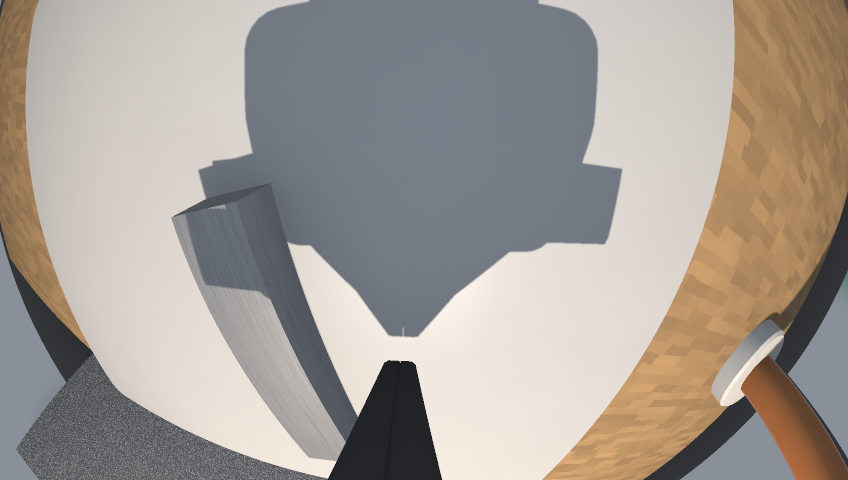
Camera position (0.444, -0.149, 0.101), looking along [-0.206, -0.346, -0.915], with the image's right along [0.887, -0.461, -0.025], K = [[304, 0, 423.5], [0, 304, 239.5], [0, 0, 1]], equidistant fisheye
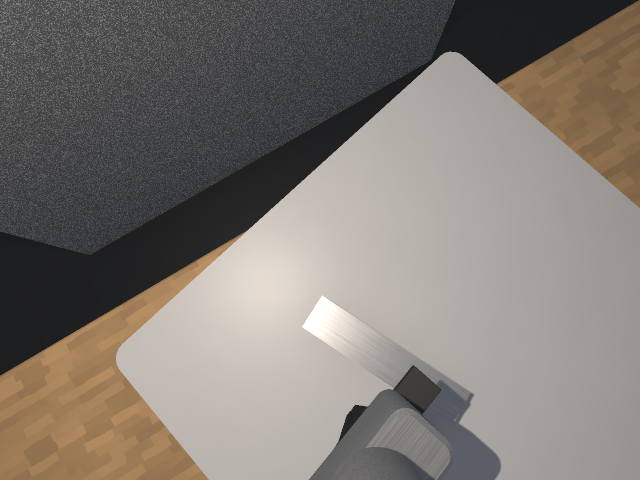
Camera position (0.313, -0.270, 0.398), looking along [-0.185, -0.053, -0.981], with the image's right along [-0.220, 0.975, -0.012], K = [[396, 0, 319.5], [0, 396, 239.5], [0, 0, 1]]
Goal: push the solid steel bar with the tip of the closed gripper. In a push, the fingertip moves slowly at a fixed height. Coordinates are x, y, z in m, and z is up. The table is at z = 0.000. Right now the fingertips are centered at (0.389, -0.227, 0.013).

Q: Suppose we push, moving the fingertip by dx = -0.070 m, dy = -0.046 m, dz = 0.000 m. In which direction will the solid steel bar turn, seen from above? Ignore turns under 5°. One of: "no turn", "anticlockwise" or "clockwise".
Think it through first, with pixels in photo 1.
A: The push goes from (400, 363) to (339, 438).
In photo 1, it goes mostly down.
The center of mass is at (285, 362).
The push's line passes right of the center of mass.
Pushing down, right of the center of mass, turns it clockwise.
Answer: clockwise
